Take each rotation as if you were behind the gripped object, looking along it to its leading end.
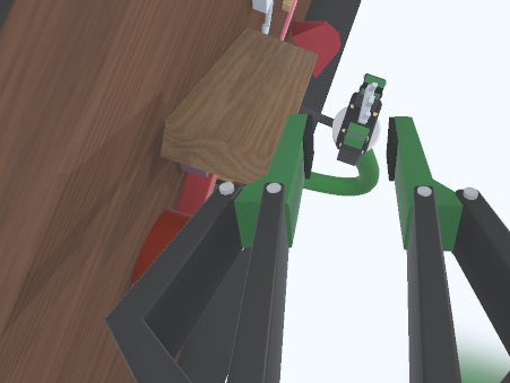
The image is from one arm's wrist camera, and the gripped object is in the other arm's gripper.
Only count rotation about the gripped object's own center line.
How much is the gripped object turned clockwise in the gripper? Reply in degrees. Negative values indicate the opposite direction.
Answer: 6
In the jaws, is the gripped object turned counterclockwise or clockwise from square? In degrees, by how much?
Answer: 6° clockwise
